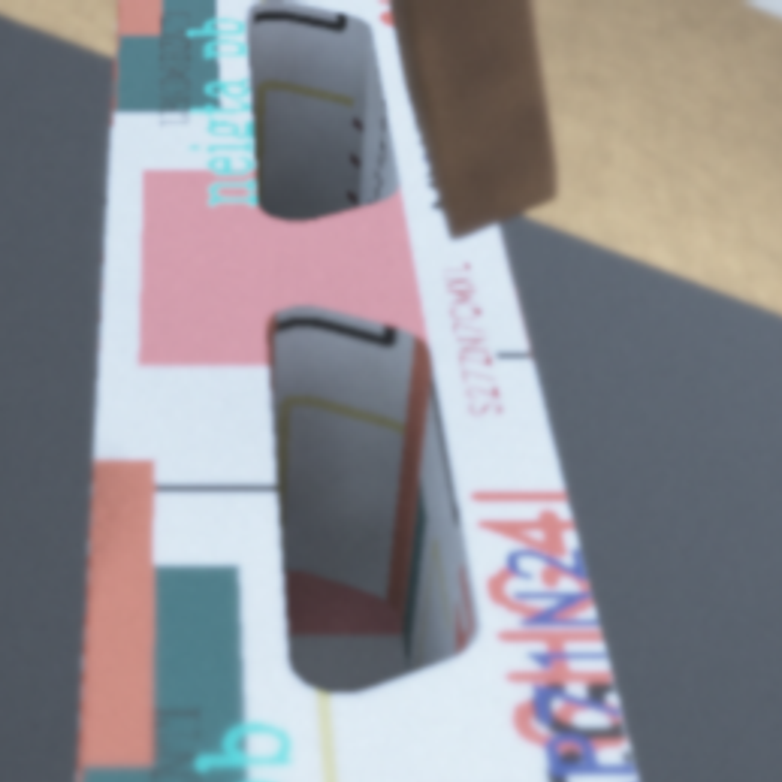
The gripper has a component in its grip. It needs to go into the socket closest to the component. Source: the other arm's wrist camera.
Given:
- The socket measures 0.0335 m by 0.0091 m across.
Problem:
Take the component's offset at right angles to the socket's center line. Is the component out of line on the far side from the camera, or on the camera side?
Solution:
On the far side from the camera, 9.5 mm.
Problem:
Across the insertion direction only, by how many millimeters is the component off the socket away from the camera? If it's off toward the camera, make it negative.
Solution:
+9.5 mm
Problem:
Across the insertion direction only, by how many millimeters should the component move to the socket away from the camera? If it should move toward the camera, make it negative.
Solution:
-9.5 mm
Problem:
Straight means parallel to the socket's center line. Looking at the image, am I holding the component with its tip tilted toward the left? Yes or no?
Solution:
No
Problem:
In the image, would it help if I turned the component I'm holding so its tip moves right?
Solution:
No
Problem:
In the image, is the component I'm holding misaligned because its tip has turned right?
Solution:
Yes
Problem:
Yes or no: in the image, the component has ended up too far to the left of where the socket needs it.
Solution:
No
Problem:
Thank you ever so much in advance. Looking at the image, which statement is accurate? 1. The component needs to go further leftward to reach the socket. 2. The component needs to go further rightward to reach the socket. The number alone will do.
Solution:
1
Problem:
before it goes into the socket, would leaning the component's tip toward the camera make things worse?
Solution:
yes
